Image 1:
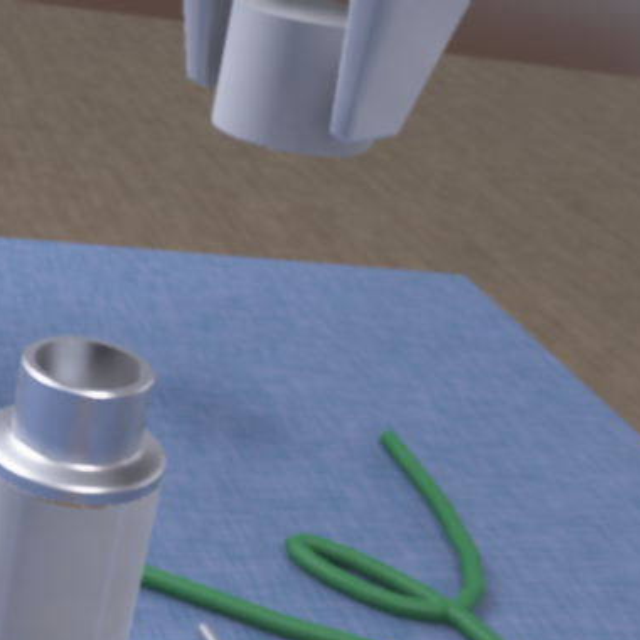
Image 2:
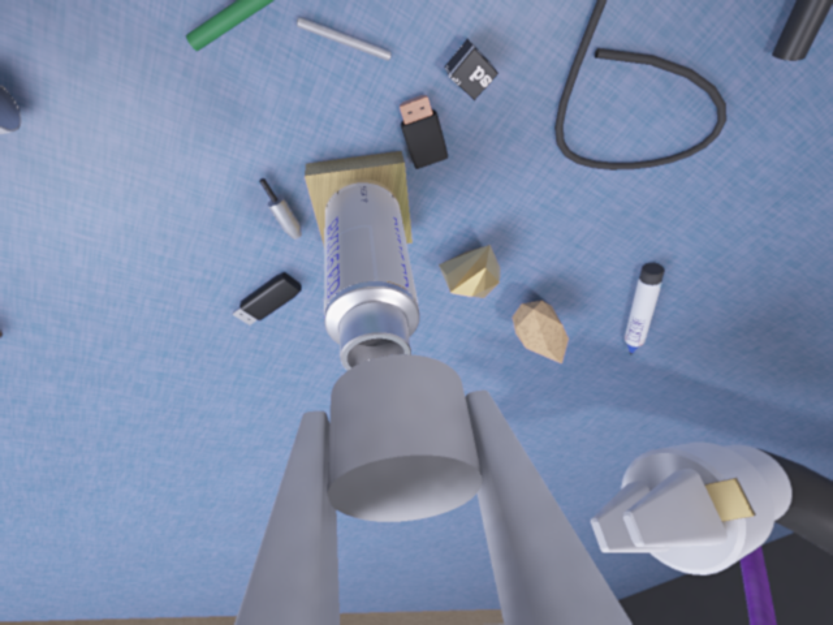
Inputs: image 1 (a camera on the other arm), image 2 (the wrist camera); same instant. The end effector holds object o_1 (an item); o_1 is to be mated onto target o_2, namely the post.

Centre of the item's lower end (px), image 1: (290, 133)
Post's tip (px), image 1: (88, 363)
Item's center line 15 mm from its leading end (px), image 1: (305, 59)
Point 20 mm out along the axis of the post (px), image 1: (104, 273)
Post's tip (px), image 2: (376, 357)
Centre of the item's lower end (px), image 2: (397, 395)
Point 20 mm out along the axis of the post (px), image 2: (380, 400)
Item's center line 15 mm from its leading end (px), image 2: (402, 450)
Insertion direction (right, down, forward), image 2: [-0.13, -0.71, 0.69]
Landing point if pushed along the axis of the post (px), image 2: (382, 273)
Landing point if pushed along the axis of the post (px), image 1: (241, 339)
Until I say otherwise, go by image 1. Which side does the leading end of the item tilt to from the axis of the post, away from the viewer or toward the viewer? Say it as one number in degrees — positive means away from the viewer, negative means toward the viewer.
-1
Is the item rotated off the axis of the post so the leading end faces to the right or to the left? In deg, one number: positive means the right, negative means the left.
1
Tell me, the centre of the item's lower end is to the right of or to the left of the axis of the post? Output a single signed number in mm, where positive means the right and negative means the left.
31
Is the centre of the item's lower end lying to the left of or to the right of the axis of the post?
Right
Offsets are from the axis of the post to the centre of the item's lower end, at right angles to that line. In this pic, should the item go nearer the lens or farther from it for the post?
Nearer
